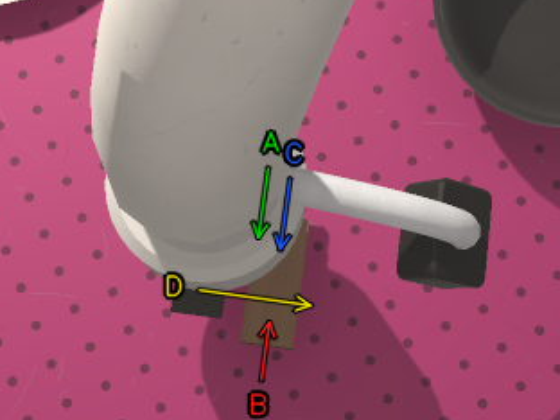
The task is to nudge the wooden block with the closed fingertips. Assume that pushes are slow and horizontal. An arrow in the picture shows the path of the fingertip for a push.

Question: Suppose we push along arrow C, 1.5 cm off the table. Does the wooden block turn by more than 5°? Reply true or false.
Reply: false
